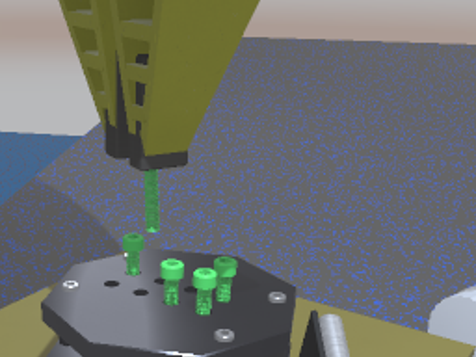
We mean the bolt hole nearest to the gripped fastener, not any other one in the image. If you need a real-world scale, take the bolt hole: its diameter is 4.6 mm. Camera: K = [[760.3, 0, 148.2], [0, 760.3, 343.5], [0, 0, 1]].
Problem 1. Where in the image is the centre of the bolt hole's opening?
(161, 281)

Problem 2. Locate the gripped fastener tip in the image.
(152, 230)

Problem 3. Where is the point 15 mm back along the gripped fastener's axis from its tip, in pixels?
(151, 176)

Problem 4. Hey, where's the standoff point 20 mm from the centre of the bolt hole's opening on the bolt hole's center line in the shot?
(163, 214)

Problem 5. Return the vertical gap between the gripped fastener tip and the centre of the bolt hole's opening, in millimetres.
16.0 mm

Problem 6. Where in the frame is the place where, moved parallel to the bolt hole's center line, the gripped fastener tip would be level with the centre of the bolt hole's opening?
(151, 283)

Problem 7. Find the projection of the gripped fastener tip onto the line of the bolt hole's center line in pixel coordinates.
(162, 228)

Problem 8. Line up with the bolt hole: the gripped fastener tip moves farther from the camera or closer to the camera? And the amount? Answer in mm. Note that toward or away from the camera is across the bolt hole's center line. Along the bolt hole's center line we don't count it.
farther, 1.7 mm

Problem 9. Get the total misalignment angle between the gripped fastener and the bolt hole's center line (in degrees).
3°

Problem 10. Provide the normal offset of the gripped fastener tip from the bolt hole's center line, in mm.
3.3 mm
